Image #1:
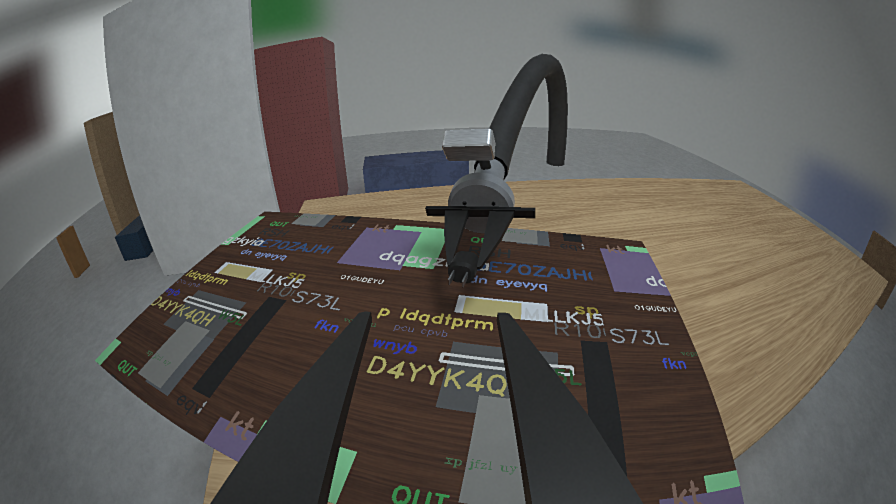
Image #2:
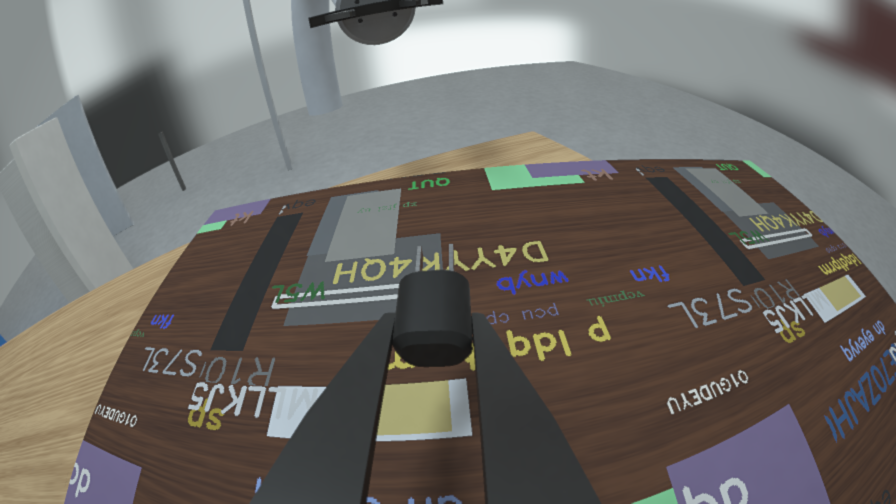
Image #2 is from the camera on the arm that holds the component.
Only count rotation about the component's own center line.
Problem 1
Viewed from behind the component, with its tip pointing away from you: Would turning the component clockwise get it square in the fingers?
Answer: yes
